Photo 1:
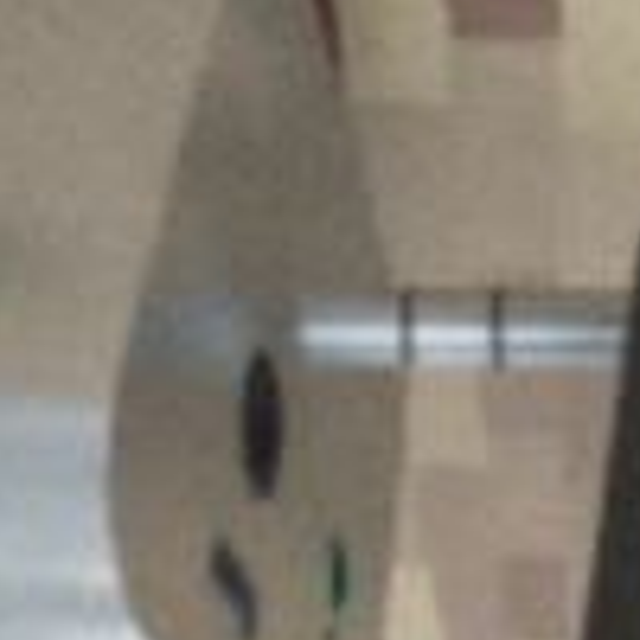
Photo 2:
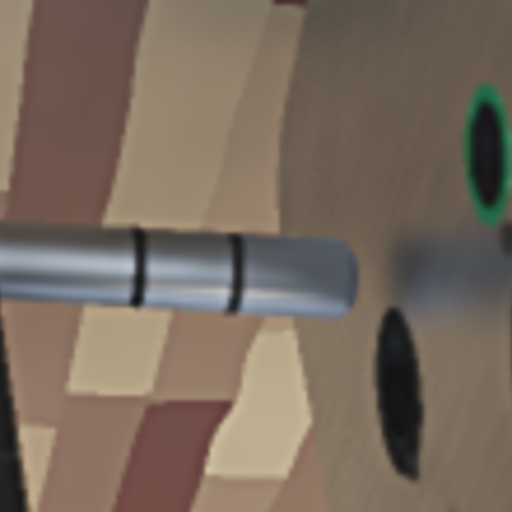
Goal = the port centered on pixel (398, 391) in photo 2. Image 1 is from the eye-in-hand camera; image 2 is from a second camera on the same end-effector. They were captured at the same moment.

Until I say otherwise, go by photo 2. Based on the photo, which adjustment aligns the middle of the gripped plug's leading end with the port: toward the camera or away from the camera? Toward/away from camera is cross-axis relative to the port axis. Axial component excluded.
Toward
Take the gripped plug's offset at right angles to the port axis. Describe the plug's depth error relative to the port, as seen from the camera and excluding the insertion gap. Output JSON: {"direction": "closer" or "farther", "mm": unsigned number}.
{"direction": "farther", "mm": 5}
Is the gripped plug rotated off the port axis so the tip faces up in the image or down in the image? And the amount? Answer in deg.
Down, 4°
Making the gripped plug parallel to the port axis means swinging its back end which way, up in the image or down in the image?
Down
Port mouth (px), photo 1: (262, 425)
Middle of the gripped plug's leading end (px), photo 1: (299, 325)
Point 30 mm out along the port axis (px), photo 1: (631, 423)
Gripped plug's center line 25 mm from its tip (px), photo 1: (594, 327)
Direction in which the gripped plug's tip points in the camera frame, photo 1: [-1.00, 0.00, -0.04]
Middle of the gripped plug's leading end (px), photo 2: (350, 279)
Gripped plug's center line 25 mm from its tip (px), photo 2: (32, 261)
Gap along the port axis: 2 mm
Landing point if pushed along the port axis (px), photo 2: (372, 279)
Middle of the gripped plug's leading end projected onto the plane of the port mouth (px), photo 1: (280, 326)
